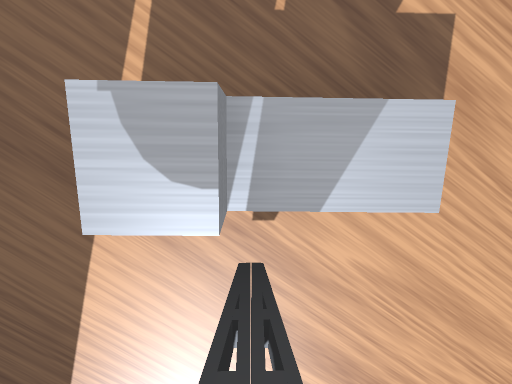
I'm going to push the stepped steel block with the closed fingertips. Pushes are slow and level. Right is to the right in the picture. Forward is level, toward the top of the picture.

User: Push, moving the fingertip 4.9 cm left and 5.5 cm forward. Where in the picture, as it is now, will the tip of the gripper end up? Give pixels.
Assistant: (86, 103)

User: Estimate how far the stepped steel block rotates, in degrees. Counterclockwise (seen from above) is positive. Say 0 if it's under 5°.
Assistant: -29
